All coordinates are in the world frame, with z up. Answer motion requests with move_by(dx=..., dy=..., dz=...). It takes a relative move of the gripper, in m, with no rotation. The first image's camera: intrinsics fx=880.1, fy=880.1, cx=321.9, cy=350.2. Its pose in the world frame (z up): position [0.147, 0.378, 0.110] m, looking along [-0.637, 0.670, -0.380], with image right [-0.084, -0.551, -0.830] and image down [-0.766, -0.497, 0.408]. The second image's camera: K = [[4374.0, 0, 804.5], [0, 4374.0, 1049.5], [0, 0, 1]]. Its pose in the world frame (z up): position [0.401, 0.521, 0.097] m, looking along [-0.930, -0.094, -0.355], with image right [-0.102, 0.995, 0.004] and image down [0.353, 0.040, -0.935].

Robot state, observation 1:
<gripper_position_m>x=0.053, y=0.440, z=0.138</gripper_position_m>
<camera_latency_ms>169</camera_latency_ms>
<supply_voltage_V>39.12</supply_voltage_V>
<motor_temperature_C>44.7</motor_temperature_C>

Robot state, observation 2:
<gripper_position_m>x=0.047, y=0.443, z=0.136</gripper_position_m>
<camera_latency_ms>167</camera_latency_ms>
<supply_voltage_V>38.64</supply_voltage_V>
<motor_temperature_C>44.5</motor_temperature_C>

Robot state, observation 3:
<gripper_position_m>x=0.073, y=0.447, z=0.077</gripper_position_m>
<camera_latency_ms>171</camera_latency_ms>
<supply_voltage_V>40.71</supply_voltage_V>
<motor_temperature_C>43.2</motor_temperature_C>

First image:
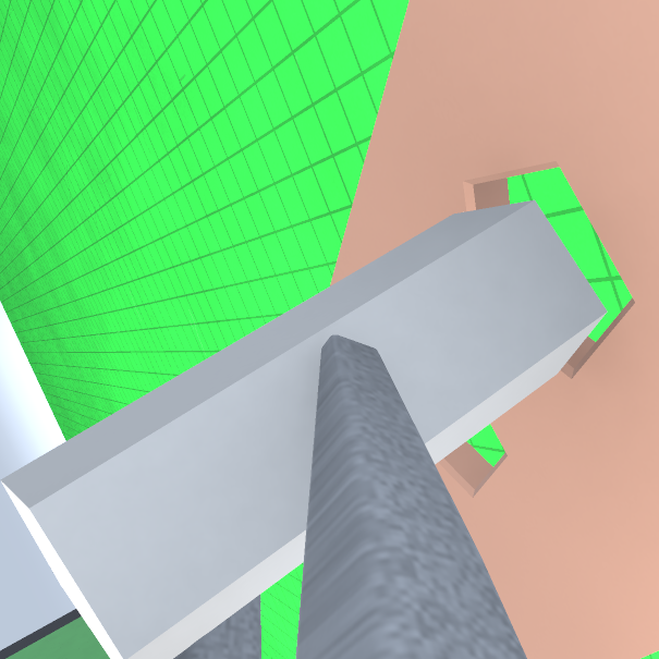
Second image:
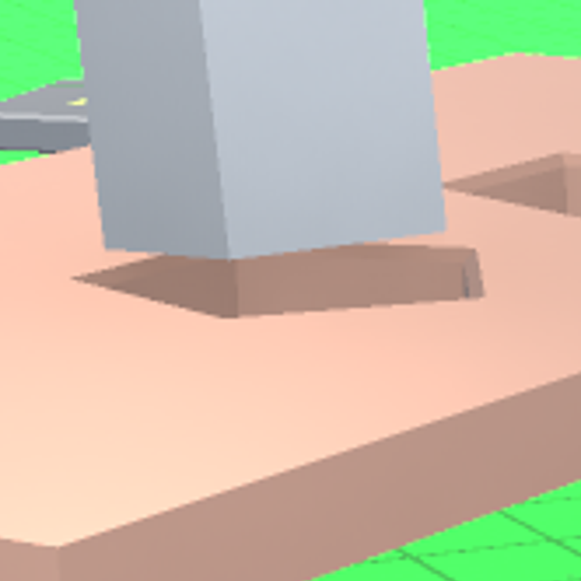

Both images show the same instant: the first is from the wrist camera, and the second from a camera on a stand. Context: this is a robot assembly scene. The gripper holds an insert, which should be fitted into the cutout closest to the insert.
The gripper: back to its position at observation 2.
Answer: move_by(dx=-0.026, dy=-0.004, dz=0.059)
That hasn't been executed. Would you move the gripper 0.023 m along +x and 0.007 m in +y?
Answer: move_by(dx=0.023, dy=0.007, dz=0.000)
